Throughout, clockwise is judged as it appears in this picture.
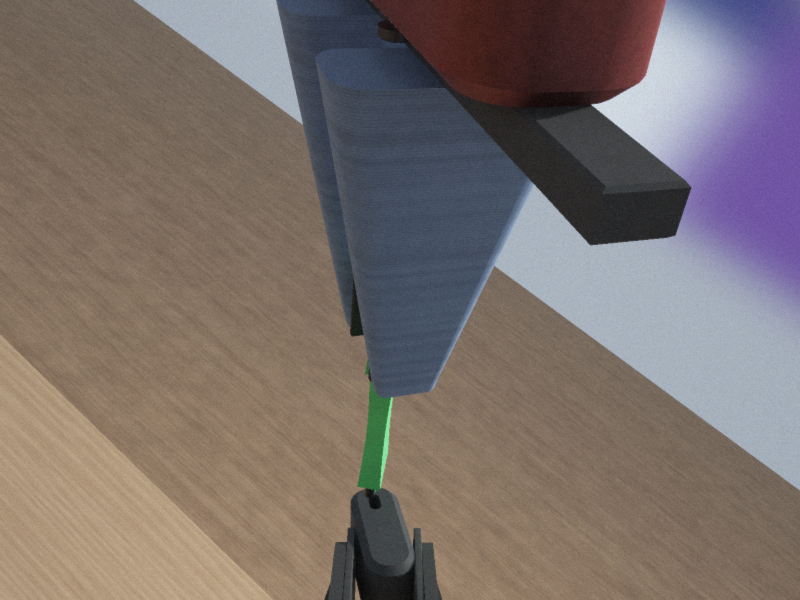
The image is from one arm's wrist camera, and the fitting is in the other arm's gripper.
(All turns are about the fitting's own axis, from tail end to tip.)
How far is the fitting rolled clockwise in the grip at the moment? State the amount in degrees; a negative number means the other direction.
25
